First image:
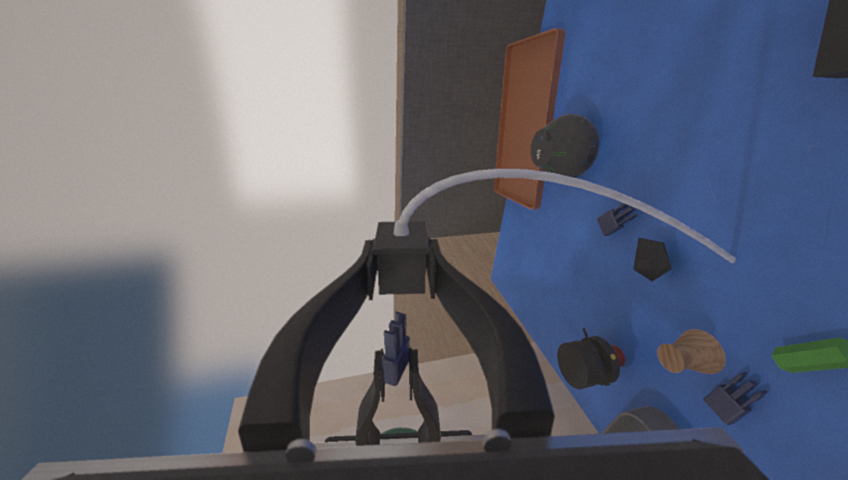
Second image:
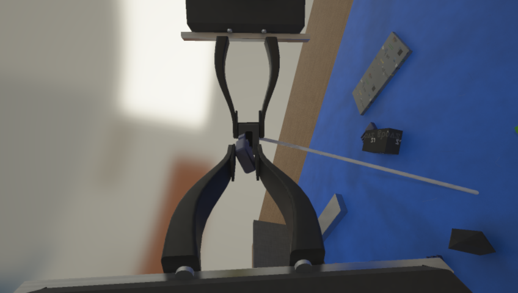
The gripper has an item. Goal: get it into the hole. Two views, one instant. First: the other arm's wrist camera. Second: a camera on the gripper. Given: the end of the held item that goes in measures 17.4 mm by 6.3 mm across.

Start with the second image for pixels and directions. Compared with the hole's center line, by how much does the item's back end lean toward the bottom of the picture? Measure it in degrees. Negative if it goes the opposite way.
12
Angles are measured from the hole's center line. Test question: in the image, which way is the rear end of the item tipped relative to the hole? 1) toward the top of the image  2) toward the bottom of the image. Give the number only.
2
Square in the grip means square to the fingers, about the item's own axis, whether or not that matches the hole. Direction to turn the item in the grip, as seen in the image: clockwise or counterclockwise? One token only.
clockwise
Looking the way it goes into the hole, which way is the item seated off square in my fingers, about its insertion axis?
Counterclockwise
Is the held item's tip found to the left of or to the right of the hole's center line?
left
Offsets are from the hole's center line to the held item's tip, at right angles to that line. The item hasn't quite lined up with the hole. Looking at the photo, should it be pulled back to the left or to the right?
It should be pulled back to the right.
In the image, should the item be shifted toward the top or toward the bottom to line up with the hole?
Toward the bottom
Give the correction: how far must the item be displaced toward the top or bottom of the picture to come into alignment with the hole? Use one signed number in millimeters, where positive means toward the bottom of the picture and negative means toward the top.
+2 mm
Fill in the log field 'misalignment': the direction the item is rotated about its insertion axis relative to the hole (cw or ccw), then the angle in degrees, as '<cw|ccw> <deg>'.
ccw 24
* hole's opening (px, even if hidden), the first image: [402, 277]
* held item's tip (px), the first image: [395, 322]
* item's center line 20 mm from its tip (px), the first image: [396, 347]
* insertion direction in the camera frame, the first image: [0.01, -0.93, -0.38]
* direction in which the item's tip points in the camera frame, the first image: [0.03, -0.83, -0.56]
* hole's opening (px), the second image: [249, 140]
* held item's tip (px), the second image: [245, 141]
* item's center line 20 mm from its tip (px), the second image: [245, 150]
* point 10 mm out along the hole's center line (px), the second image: [249, 141]
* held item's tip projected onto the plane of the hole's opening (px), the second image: [245, 138]
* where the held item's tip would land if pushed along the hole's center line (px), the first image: [394, 279]
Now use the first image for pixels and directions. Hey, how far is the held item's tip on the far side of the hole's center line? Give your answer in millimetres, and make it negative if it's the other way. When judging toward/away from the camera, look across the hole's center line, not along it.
-2
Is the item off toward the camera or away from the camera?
toward the camera
